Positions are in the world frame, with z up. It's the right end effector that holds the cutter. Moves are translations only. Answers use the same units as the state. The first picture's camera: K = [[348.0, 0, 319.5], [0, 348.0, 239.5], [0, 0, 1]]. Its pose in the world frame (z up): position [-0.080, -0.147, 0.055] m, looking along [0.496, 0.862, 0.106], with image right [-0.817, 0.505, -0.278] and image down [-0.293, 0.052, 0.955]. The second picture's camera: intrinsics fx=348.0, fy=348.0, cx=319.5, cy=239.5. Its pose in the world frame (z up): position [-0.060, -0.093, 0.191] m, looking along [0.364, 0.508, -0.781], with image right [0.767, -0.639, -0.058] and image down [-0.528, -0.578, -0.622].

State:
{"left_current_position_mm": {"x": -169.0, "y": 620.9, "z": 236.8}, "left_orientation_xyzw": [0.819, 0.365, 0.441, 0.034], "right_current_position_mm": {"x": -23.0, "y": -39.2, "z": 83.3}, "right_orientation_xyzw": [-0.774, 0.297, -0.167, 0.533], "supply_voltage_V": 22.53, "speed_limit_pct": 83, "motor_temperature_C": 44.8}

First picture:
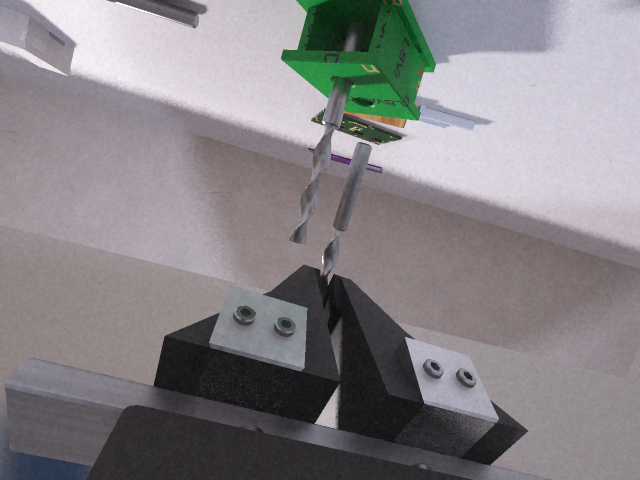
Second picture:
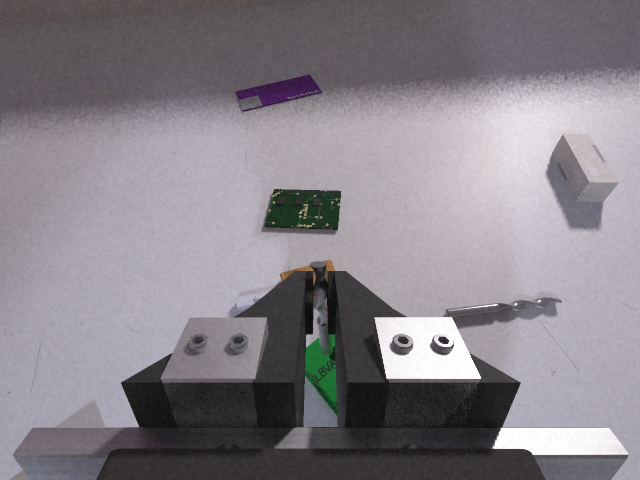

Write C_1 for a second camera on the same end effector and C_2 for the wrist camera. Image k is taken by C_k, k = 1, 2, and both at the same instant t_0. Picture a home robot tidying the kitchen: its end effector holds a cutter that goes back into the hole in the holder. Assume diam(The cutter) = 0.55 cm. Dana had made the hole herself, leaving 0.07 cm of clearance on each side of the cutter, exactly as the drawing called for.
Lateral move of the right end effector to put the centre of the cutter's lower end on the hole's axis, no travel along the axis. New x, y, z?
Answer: {"x": -18.3, "y": -39.4, "z": 83.3}
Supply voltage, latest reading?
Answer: 22.53 V
